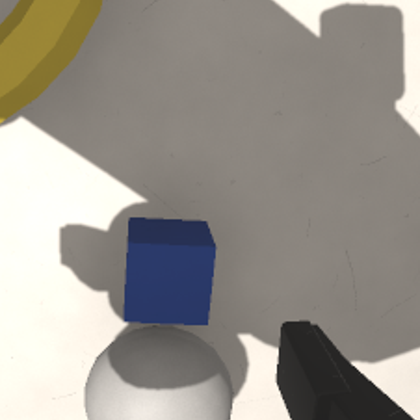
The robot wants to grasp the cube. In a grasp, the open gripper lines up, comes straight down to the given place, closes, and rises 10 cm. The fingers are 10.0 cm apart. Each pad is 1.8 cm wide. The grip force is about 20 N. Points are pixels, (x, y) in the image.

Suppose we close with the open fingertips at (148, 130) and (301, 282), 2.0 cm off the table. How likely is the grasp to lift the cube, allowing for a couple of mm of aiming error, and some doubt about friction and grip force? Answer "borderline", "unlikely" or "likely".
unlikely
